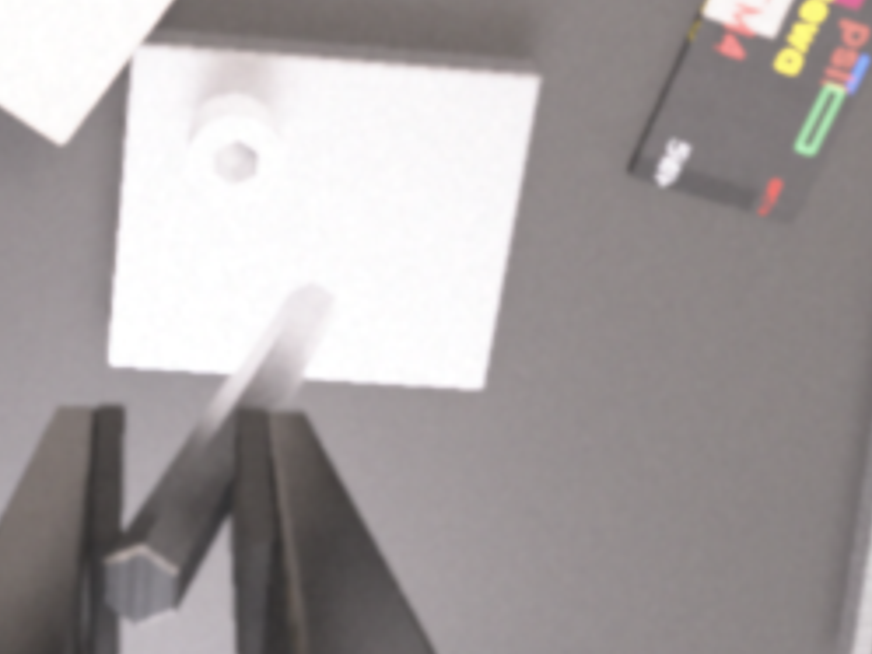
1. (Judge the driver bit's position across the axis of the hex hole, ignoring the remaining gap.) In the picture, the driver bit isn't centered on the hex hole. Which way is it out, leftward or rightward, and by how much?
Rightward, 6.1 mm
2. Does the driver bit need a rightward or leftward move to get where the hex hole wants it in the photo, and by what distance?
Leftward, 6.1 mm
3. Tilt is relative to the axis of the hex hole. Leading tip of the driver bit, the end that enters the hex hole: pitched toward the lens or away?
Away
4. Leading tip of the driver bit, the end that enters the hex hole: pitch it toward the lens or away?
Toward the lens
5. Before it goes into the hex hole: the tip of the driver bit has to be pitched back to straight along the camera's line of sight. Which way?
Toward the lens
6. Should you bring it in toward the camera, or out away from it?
In toward the camera
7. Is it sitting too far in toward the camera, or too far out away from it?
Too far out away from it
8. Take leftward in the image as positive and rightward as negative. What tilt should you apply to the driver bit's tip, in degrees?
12°
